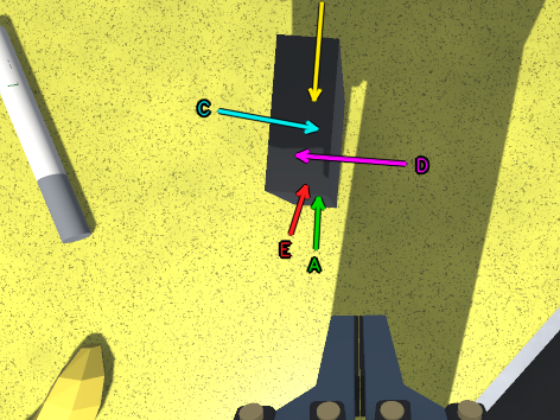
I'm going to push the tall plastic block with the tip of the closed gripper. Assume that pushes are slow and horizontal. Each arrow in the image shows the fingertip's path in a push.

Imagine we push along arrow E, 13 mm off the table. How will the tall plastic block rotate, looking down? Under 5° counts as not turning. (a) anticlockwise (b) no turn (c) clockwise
b
